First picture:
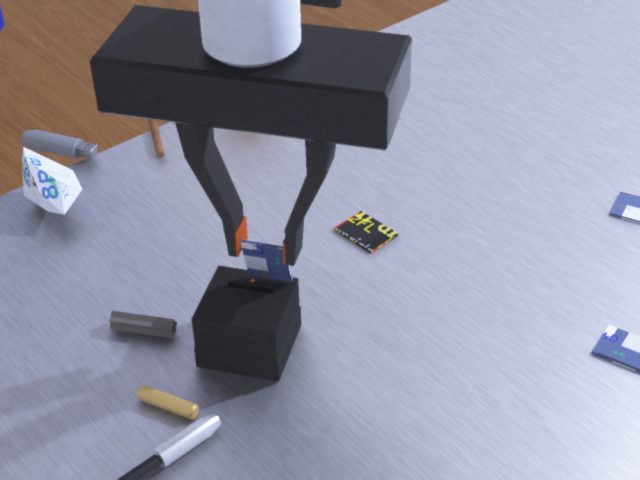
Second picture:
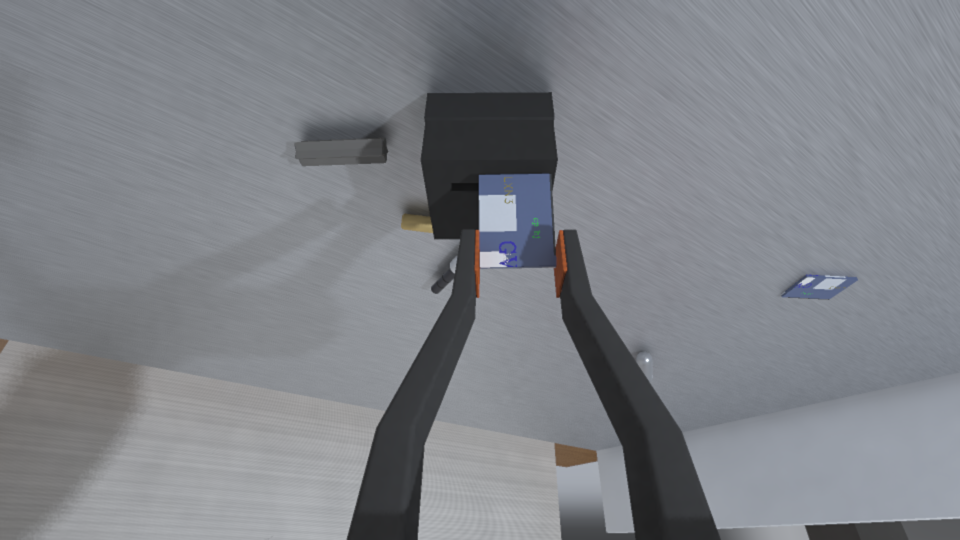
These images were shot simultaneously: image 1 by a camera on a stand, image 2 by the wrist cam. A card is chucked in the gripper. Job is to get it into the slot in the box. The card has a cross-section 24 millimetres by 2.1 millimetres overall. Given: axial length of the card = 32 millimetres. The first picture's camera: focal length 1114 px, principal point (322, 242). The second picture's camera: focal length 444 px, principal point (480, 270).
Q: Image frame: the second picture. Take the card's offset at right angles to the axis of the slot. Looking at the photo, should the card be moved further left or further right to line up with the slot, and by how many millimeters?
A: Further left, 9.4 mm
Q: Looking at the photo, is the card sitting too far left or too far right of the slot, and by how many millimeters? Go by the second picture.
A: Too far right, 9.4 mm
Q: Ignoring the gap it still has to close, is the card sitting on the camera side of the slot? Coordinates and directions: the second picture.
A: Yes
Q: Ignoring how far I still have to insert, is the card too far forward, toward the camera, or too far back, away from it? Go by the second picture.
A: It's too far forward.
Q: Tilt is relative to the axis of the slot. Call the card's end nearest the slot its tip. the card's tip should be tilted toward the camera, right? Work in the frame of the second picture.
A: no
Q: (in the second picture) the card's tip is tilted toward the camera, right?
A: yes
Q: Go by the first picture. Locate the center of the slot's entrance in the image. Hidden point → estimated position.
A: (250, 287)
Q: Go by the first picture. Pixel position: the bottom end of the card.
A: (270, 277)
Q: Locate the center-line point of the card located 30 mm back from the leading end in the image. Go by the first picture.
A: (263, 246)
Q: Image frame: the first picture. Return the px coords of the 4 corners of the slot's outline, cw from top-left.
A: (227, 280), (274, 288), (272, 293), (225, 285)
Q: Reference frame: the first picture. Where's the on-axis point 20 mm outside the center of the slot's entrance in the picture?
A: (247, 258)
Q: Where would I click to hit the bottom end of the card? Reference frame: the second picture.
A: (514, 175)
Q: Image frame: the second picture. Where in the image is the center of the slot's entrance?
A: (487, 187)
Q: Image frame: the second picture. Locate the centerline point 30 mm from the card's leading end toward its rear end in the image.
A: (517, 261)
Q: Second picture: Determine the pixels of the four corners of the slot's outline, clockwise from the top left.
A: (450, 183), (524, 183), (524, 191), (451, 191)
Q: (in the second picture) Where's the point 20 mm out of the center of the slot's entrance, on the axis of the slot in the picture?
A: (487, 232)
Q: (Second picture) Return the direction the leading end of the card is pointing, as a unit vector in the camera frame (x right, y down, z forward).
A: [-0.01, -0.96, 0.27]
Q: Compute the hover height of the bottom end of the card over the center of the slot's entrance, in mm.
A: 2.1 mm
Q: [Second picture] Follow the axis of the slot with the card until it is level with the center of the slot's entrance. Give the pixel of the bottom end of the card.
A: (514, 170)
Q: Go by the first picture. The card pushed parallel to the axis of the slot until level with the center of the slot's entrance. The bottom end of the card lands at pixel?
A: (270, 280)
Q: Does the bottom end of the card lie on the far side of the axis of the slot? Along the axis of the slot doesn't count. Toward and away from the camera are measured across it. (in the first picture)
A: Yes
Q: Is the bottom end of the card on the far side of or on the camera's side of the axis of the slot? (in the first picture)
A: Far side
